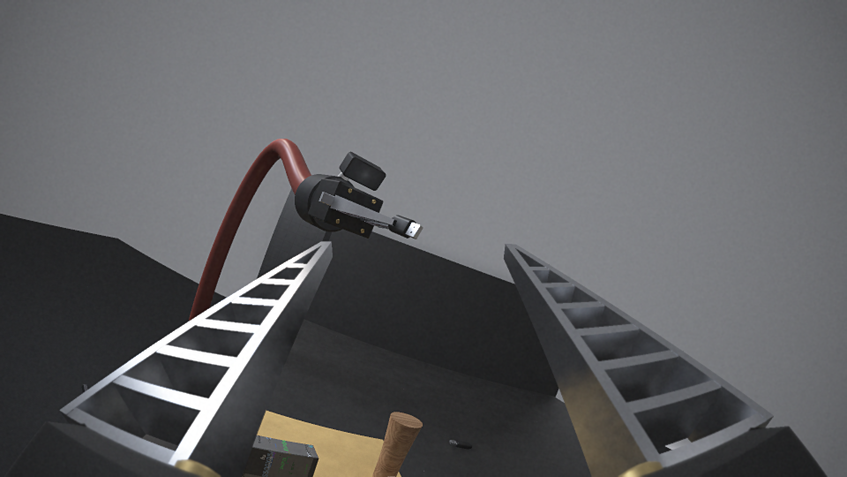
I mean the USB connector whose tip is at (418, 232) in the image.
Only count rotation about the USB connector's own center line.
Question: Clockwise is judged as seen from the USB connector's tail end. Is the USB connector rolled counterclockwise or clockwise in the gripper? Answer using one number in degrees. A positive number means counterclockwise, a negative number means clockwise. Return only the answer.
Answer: 11
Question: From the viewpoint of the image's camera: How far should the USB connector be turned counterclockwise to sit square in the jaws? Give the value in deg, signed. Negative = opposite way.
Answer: 11
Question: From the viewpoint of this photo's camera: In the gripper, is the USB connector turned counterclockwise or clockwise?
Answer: clockwise
